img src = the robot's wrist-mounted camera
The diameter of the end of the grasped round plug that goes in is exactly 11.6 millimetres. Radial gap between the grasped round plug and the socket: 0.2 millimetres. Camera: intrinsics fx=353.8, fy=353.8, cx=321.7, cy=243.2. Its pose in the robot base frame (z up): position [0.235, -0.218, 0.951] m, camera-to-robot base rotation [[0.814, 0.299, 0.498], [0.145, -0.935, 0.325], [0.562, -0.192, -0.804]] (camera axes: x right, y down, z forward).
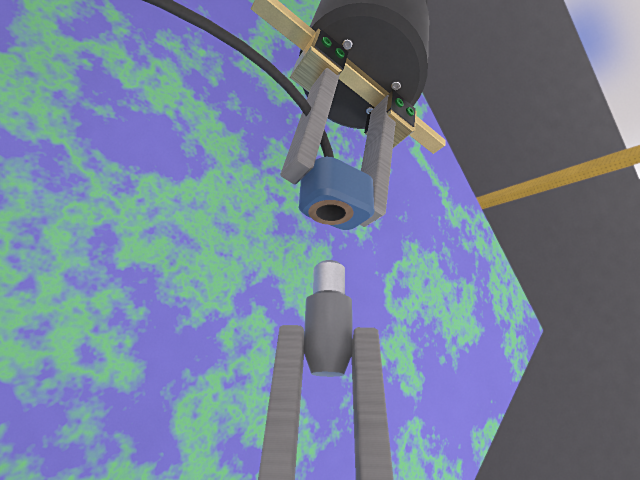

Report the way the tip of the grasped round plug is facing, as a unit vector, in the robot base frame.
[-0.01, 0.98, -0.20]
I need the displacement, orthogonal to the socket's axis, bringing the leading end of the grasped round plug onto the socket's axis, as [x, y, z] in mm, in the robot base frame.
[-1.1, 0.3, 1.5]
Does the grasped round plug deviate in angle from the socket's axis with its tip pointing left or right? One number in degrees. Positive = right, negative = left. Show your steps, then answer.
Tip at (329, 264)
30 mm back along its center line: (328, 346)
If it were straight, that would be at (327, 346)
The difference has a component of 0.6 px right
At about 3.02 px/mm, that's 0.6 / 3.02 = 0.2 mm
Its tail end leans asin(0.2 / 30) = 0° that way
Answer: 0
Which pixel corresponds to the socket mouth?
(330, 212)
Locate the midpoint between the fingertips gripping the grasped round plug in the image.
(328, 336)
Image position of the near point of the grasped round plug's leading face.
(329, 259)
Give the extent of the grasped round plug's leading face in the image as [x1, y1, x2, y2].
[318, 259, 340, 269]
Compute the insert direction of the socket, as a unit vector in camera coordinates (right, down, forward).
[0.03, -0.88, 0.48]
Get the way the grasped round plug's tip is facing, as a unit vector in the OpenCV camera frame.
[0.03, -0.88, 0.48]
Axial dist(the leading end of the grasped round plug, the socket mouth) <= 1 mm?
No
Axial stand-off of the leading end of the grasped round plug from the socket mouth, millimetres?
21.7 mm
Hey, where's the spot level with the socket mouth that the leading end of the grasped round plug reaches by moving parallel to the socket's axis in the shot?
(330, 215)
